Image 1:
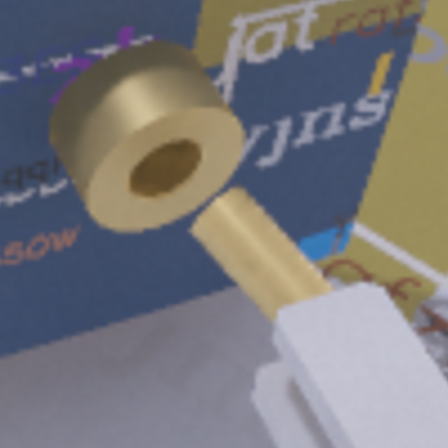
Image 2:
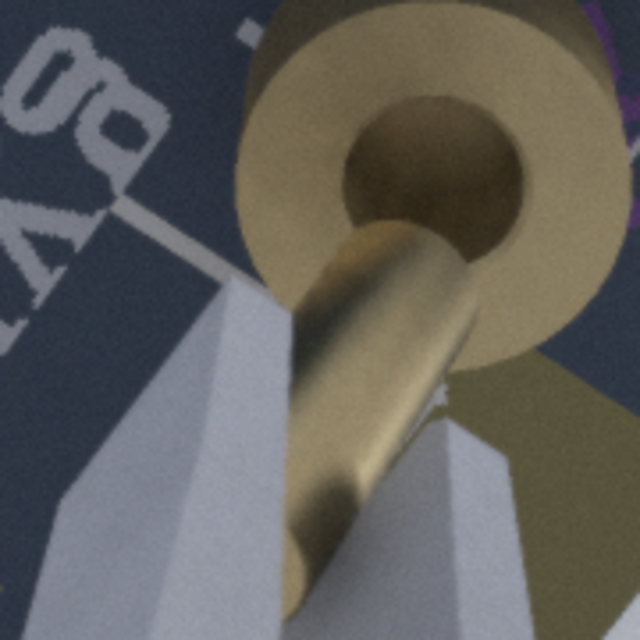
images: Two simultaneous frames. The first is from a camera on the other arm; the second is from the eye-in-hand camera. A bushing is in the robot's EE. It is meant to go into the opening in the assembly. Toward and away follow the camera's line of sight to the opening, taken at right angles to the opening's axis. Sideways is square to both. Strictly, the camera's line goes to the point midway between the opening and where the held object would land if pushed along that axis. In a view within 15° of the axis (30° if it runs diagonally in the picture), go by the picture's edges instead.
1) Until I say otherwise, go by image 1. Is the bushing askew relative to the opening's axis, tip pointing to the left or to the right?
Left
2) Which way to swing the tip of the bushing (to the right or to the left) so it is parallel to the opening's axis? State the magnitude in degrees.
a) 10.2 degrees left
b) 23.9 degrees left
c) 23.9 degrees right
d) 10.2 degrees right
d
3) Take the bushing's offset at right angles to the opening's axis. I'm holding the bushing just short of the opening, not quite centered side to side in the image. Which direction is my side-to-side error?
Rightward.
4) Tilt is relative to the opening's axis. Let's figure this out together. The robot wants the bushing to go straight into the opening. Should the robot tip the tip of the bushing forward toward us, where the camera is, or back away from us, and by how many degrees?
Back away from us, 19.1 degrees.
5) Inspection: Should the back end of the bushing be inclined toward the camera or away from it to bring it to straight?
The back end should be inclined 19.1° toward the camera.
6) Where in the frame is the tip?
(216, 209)
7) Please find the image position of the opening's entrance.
(166, 171)
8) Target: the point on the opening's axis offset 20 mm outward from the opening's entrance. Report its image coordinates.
(241, 295)
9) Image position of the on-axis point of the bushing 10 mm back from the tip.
(271, 270)
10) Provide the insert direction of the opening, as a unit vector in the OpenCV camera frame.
[-0.35, -0.68, 0.65]
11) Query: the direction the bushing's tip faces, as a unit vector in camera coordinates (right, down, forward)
[-0.60, -0.70, 0.37]
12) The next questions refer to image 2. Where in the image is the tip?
(405, 290)
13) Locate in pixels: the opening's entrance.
(433, 189)
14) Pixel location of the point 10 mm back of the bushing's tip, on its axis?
(337, 391)
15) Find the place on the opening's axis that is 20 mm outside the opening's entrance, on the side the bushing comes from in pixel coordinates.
(440, 345)
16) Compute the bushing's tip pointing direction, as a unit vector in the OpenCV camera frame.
[0.38, -0.34, 0.86]
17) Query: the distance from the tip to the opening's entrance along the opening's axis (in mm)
7.6
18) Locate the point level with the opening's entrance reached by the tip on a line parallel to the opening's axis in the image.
(403, 232)
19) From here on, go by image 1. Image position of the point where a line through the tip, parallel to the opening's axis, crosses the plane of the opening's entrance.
(188, 164)
